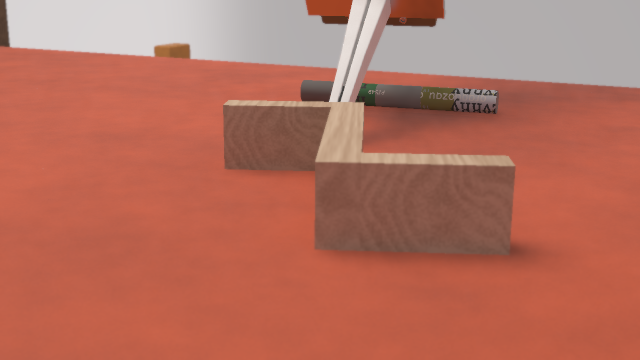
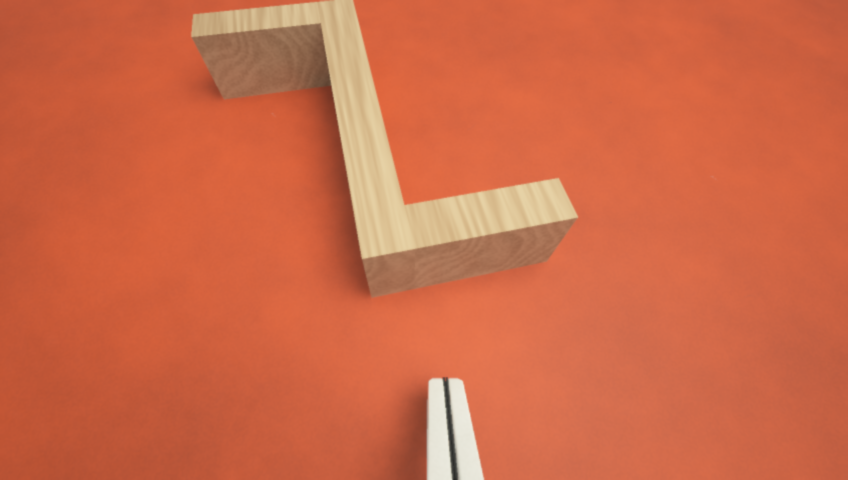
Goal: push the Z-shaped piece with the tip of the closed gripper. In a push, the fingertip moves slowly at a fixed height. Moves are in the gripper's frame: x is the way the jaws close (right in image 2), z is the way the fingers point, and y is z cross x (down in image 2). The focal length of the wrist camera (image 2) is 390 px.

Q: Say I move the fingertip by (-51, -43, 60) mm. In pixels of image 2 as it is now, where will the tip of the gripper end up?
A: (305, 183)

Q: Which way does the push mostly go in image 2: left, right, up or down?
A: up

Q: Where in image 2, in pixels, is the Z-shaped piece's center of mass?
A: (360, 131)

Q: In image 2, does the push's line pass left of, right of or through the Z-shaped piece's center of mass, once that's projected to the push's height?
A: Left of it

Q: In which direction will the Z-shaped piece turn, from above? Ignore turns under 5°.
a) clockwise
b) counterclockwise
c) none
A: a

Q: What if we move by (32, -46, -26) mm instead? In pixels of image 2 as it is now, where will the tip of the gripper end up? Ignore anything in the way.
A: (636, 313)

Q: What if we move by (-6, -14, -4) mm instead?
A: (424, 359)
